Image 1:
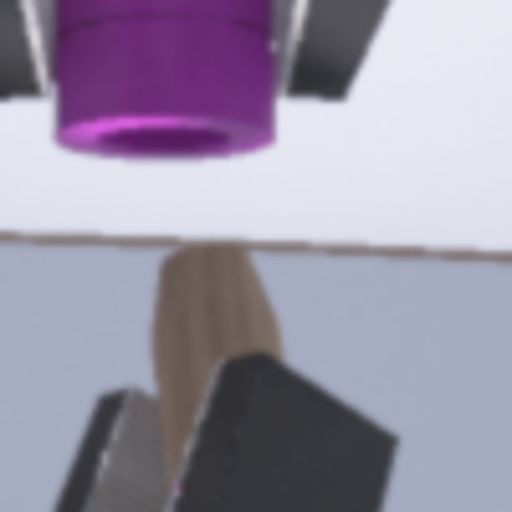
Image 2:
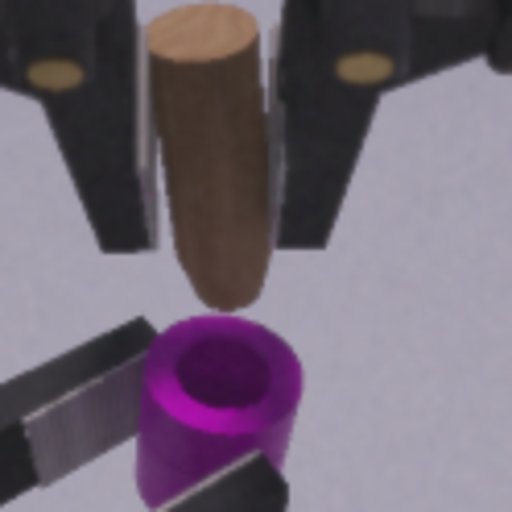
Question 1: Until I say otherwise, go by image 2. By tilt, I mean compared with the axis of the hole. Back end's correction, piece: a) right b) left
a
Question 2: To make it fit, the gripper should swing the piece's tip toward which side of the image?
Left
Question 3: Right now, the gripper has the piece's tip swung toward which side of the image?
Right
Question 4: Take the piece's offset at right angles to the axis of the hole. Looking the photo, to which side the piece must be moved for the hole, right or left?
Right
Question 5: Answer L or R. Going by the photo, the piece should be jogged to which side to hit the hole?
R
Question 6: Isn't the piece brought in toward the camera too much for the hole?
No
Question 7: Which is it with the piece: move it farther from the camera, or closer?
Move it closer to the camera, 4 mm.
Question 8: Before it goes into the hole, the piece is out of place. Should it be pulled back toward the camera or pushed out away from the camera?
Pulled back
